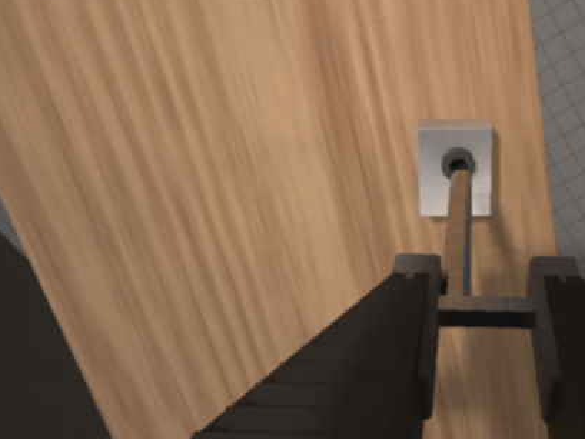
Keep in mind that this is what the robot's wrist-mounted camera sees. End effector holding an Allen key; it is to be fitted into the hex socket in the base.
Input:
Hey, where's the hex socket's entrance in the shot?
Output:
[458, 166]
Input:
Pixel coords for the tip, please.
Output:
[461, 177]
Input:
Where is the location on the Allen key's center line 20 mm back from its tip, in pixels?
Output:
[458, 225]
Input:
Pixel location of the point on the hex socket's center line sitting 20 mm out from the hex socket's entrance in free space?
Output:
[460, 190]
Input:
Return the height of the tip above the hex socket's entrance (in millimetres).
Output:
21 mm
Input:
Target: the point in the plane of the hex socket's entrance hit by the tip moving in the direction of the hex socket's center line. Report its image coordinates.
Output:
[459, 154]
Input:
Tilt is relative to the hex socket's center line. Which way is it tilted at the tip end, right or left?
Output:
right
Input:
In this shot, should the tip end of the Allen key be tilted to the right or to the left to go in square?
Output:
It should be tilted to the left.
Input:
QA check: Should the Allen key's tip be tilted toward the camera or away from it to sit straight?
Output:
The tip should be tilted 14° away from the camera.
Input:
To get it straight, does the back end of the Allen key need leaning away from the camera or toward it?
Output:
Toward the camera
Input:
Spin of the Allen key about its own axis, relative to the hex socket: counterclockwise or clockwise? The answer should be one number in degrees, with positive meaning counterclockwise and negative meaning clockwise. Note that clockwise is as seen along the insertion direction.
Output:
0
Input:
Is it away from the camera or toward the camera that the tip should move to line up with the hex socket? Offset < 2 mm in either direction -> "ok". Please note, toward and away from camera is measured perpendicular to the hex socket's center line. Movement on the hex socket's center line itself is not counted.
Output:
away
